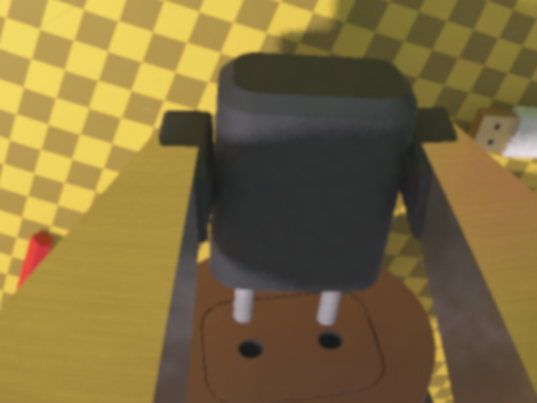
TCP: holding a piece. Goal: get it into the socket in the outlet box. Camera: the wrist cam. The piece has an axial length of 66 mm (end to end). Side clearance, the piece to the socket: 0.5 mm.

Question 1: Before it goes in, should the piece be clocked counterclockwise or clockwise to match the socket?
counterclockwise
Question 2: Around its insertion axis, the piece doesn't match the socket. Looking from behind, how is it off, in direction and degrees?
Clockwise by 7°
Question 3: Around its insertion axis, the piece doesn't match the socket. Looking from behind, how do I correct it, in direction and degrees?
Counter-clockwise by 7°
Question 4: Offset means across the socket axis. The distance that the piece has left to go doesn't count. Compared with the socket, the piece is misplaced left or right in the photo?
Left
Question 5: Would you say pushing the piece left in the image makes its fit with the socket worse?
Yes
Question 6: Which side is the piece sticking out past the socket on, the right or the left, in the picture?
left
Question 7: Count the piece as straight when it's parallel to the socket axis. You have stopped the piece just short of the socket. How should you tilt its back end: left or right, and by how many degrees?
Left, 4°
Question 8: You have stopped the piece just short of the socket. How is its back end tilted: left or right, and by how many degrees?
Right, 4°
